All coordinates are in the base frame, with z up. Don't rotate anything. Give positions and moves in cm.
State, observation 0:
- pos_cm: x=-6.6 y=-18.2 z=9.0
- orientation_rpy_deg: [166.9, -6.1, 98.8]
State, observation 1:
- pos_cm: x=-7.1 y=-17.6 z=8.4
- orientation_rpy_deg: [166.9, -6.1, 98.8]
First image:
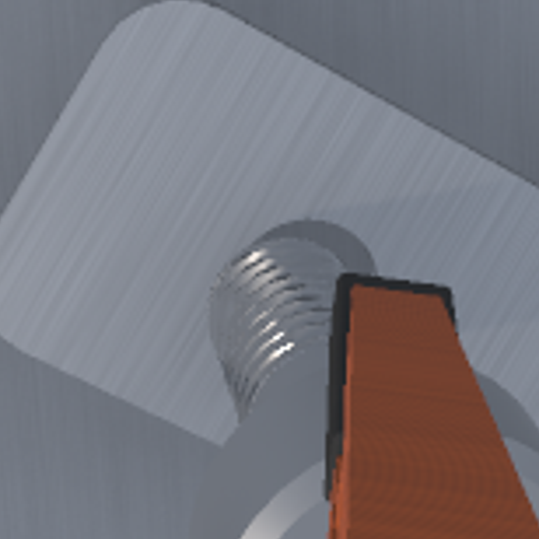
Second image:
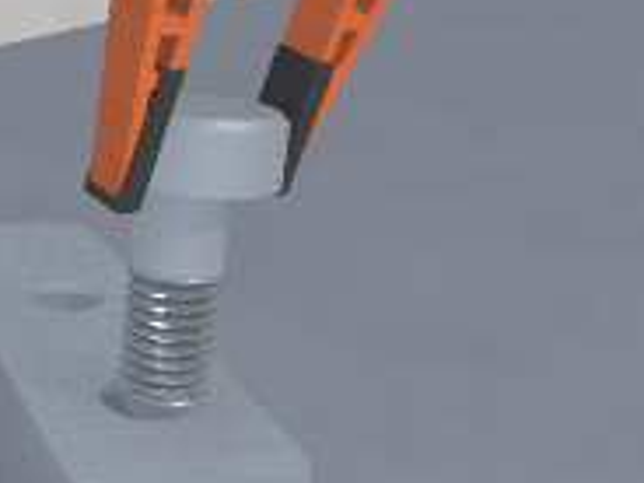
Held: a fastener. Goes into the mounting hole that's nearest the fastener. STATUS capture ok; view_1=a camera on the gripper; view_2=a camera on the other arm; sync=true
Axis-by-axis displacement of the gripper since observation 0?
x=-0.5 y=0.6 z=-0.6
